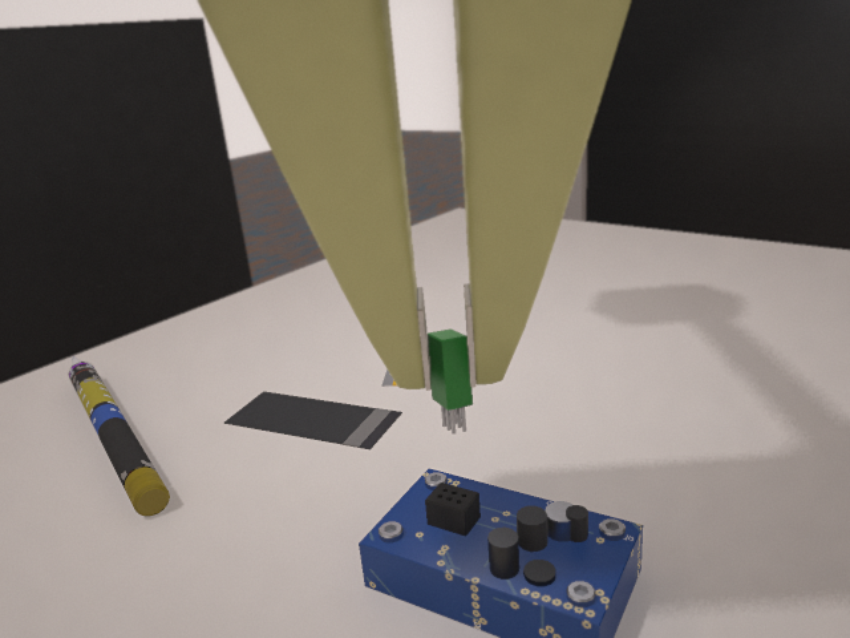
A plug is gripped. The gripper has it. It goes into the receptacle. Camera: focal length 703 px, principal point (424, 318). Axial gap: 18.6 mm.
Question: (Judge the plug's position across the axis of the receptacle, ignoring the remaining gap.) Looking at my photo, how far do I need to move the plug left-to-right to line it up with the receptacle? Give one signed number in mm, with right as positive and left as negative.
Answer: -1.8 mm
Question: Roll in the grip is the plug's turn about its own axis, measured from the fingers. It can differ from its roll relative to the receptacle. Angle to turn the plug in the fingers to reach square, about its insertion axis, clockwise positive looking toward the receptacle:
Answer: +23°
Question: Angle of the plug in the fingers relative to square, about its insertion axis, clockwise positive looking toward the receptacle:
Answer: -23°
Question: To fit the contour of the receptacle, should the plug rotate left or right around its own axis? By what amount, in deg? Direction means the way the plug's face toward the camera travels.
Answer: 37° right
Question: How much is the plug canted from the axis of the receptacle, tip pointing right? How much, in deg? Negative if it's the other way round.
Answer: 0
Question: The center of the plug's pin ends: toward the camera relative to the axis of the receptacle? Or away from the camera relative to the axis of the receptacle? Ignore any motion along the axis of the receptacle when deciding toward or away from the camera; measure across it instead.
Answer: Toward
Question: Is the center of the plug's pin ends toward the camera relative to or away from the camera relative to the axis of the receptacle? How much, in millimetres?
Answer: 1.0 mm toward
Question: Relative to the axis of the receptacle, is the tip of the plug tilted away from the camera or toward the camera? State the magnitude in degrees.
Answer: 10° toward
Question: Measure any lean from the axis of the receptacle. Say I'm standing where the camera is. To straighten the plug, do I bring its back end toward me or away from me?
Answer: Toward
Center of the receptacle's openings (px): (452, 495)
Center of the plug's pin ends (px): (454, 428)
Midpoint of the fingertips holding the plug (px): (450, 376)
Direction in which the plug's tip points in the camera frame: [0.09, 0.97, 0.21]
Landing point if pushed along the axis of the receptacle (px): (459, 497)
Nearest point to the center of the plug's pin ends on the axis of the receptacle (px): (446, 426)
